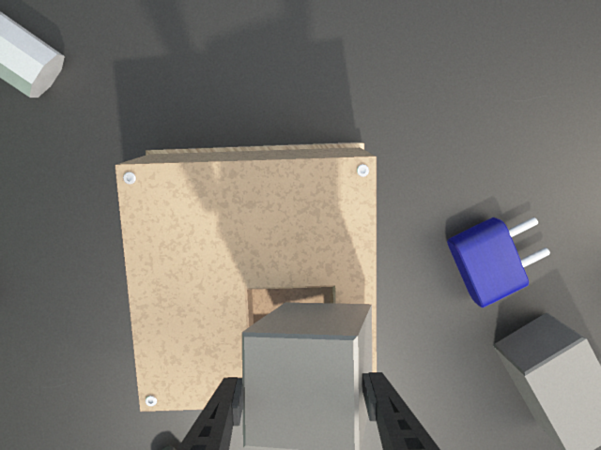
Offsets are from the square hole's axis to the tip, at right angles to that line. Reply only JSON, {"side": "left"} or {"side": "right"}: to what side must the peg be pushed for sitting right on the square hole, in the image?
{"side": "left"}
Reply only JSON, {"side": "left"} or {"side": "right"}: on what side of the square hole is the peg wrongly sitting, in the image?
{"side": "right"}
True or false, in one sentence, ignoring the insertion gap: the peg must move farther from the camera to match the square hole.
False, it must not move farther from the camera.
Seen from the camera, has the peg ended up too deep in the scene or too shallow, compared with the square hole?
Too deep
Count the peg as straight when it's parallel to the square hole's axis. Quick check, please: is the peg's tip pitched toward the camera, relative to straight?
No
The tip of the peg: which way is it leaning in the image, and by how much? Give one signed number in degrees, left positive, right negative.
-11.3°
